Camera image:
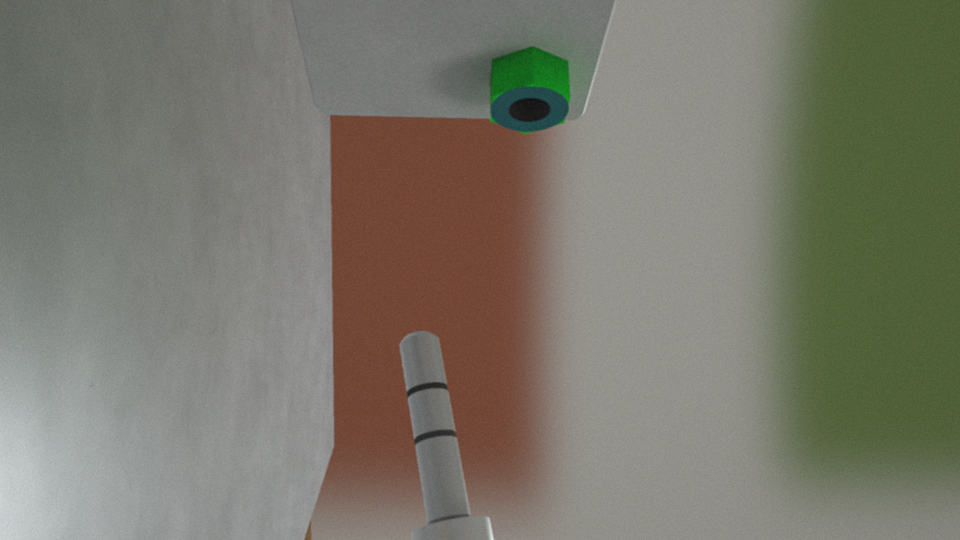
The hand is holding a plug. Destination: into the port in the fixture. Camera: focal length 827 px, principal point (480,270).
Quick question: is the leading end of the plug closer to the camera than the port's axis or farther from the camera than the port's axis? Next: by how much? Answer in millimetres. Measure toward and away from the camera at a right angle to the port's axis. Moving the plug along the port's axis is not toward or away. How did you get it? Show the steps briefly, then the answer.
Tip at (418,336), port at (529,109)
Gap along the axis ≈ 36.0 mm
Pushed straight in, it lands at (423,144)
Its miss has a component of 34.2 px farther from the camera
Scale that way ≈ 3.22 px/mm
Offset = 34.2 / 3.22 = 10.6 mm
Final answer: 10.6 mm farther
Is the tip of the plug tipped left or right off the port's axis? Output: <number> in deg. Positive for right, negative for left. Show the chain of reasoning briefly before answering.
Tip at (418,336)
30 mm back along its center line: (450,526)
If it were straight, that would be at (413,531)
The difference has a component of 37.5 px right
At about 6.87 px/mm, that's 37.5 / 6.87 = 5.5 mm
Its back end leans asin(5.5 / 30) = 11° that way, so its tip points left
Final answer: -11
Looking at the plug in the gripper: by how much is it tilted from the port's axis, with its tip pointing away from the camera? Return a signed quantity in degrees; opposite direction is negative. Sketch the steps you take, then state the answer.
If it were straight, the plug would be seen about 71° from end-on
It's seen about 68° from end-on
Its back end leans 71 - 68 = 3° closer to the camera, so its tip points farther from the camera
Final answer: 3
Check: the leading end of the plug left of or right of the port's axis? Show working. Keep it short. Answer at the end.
Tip at (418,336), port at (529,109)
Gap along the axis ≈ 36.0 mm
Pushed straight in, it lands at (423,144)
Its miss has a component of 106.2 px left
Scale that way ≈ 5.81 px/mm
Offset = 106.2 / 5.81 = 18.3 mm
Final answer: left
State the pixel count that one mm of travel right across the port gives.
6.0
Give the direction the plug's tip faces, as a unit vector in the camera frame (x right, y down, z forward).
[-0.19, -0.88, 0.43]
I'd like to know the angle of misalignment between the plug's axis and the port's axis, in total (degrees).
11
